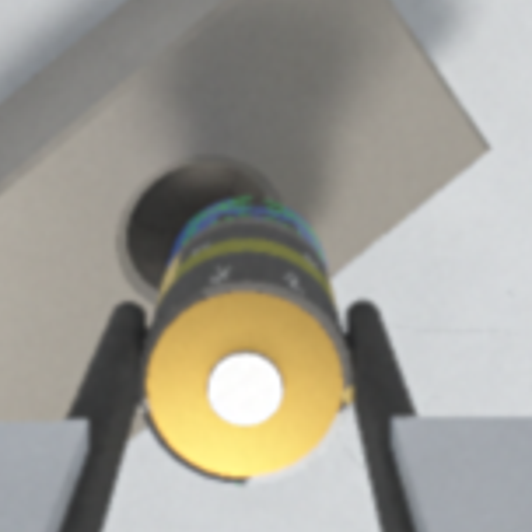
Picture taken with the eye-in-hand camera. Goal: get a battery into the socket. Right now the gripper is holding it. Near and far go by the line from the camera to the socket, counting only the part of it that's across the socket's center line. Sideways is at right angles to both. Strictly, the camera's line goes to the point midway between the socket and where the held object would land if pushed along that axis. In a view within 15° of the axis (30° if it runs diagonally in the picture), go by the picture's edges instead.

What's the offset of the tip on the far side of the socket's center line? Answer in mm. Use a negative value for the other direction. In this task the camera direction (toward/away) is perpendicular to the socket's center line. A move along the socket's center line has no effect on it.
+2.6
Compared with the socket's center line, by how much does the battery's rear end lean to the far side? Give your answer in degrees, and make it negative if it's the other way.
-16
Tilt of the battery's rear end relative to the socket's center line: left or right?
left
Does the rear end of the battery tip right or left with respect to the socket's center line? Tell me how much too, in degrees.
8 degrees left
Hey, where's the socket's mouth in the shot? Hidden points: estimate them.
x=203, y=237
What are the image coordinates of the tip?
x=248, y=274
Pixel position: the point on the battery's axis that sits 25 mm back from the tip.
x=247, y=321
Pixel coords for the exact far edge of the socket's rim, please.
x=234, y=295
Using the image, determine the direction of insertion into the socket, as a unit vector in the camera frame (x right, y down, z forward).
[-0.28, -0.38, 0.88]
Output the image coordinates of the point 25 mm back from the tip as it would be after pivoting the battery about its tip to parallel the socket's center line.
x=290, y=348
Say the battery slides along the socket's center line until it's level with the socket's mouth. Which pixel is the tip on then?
x=228, y=238
